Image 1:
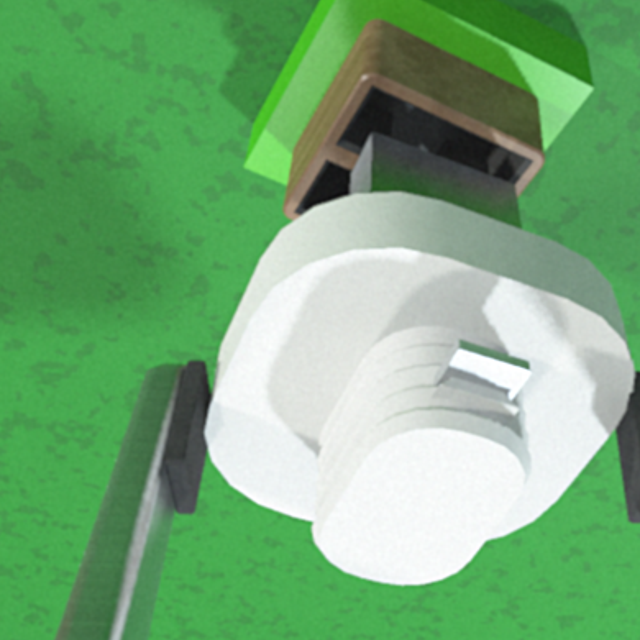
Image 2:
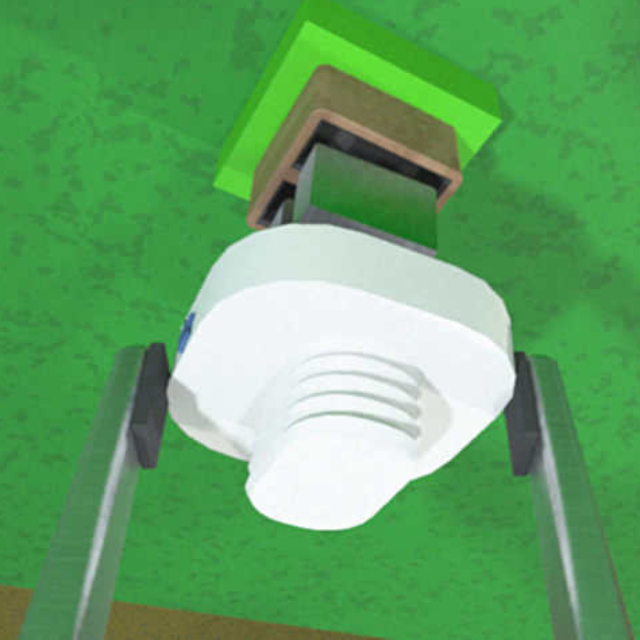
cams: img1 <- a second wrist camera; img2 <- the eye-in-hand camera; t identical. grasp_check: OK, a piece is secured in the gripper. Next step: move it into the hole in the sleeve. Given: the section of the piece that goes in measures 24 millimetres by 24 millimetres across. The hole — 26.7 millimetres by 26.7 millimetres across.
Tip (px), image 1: (413, 213)
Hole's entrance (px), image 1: (411, 187)
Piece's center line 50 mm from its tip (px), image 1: (418, 454)
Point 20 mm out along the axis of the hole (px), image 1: (408, 273)
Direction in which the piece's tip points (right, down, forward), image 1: [-0.05, -0.64, 0.77]
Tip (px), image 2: (350, 206)
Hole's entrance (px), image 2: (352, 202)
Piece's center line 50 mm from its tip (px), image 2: (333, 432)
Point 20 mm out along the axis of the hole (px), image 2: (351, 272)
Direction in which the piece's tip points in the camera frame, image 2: [0.03, -0.74, 0.67]
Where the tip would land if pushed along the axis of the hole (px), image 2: (350, 193)
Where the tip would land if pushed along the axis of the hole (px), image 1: (413, 197)
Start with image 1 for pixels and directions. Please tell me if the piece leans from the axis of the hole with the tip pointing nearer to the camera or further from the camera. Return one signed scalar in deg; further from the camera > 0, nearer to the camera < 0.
+4.0
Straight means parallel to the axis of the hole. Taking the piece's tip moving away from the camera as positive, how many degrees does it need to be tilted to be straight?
-4.0°
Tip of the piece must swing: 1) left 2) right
2
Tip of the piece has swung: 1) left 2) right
1
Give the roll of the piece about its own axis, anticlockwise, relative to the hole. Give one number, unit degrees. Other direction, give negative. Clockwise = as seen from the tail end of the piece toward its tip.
+4.3
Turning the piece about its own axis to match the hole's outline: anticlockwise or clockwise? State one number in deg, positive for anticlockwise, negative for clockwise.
-4.3
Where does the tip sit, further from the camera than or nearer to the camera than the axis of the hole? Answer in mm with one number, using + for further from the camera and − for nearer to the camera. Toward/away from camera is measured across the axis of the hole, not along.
+2.1
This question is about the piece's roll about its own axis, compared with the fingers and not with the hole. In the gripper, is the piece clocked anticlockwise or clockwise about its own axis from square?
Clockwise
